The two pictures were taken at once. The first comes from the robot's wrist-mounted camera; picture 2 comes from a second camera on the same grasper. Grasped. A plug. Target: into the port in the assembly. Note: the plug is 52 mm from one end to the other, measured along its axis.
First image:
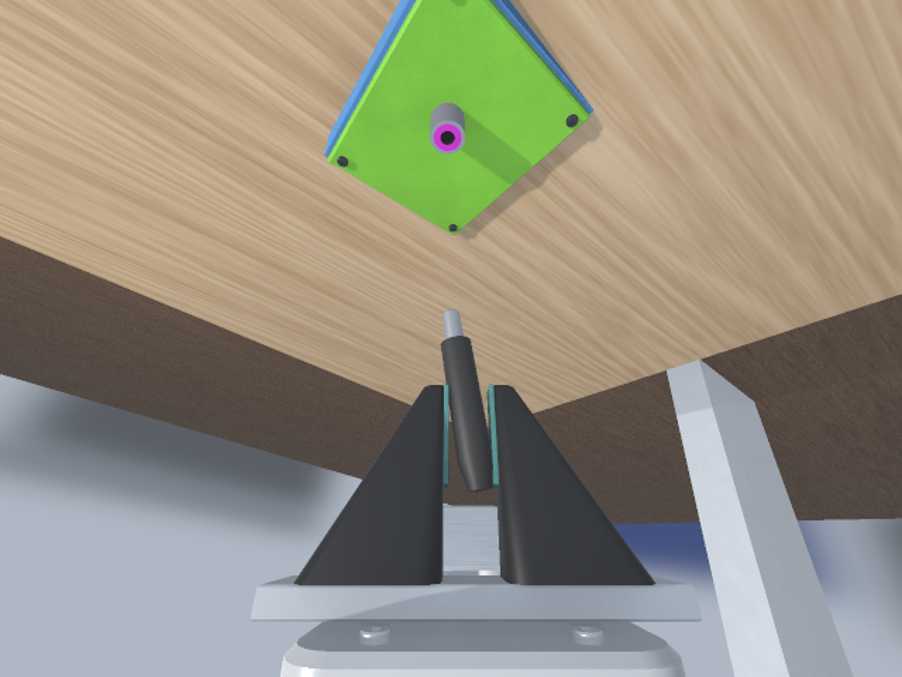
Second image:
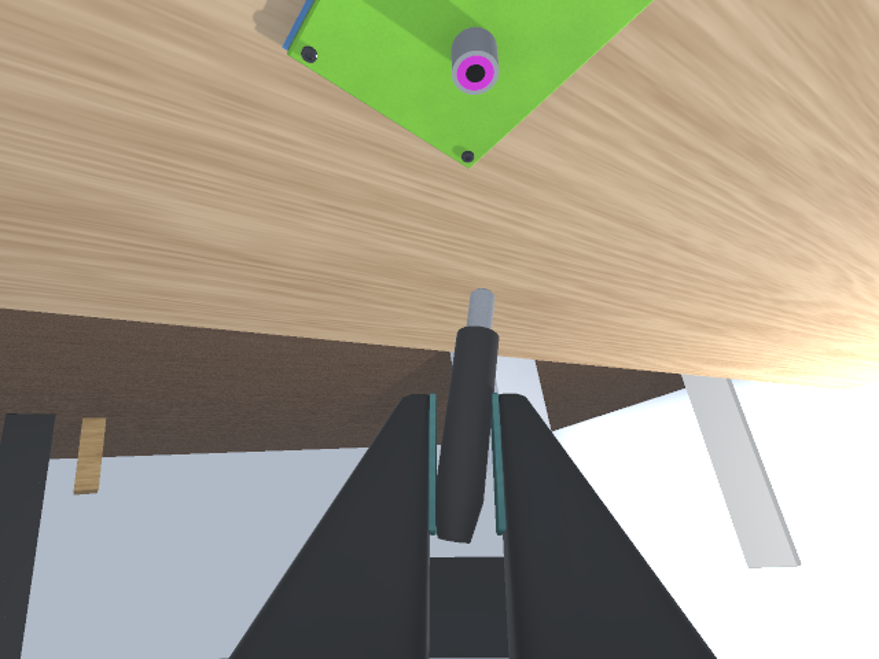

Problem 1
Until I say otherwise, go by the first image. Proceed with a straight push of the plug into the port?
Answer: Not yet. Swing the plug's rear end 8.0° left, pivoting on its tip. Shift the plug 1.3 mm left and 2.9 mm closer to the camera. Then slide it straight in.
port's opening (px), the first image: [447, 138]
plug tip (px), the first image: [450, 312]
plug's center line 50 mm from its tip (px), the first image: [479, 482]
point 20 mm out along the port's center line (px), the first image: [447, 170]
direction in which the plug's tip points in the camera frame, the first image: [-0.14, -0.87, 0.48]
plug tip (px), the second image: [483, 292]
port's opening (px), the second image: [475, 73]
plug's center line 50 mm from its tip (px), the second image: [455, 529]
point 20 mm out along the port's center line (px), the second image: [477, 116]
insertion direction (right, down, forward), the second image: [0.00, -0.88, 0.48]
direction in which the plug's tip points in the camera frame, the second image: [0.14, -0.88, 0.46]
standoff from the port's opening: 82.7 mm
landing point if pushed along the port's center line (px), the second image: [471, 64]
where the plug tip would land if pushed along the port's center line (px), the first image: [450, 144]

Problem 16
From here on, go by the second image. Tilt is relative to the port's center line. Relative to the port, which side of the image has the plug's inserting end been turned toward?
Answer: Right

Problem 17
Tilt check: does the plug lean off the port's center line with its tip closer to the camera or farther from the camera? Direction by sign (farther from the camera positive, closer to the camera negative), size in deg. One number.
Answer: -0.4
